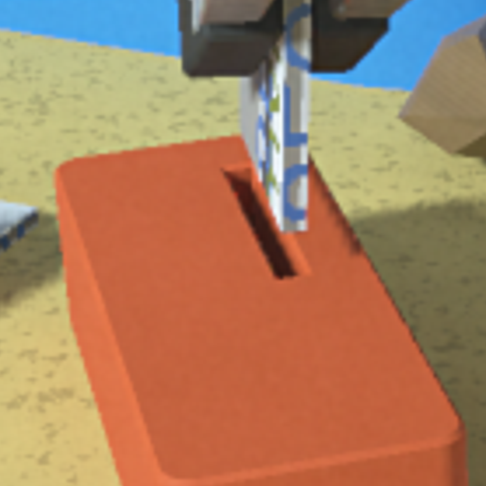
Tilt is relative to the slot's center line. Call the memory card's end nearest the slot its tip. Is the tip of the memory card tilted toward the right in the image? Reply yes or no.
no
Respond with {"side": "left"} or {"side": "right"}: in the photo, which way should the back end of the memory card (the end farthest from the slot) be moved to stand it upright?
{"side": "left"}
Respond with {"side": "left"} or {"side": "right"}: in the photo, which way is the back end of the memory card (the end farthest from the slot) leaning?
{"side": "right"}
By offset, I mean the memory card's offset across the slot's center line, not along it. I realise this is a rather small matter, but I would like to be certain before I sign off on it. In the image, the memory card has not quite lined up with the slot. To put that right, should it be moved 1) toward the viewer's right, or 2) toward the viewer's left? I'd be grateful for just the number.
2
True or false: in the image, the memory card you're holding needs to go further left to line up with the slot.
True
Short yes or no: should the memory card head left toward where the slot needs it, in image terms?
Yes
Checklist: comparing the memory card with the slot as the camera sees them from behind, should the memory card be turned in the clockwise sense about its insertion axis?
No
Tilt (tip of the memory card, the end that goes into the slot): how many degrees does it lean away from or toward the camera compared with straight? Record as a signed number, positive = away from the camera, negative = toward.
-2°
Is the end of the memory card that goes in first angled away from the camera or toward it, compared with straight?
toward
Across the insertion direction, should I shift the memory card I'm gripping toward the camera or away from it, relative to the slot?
I should shift it away from the camera.
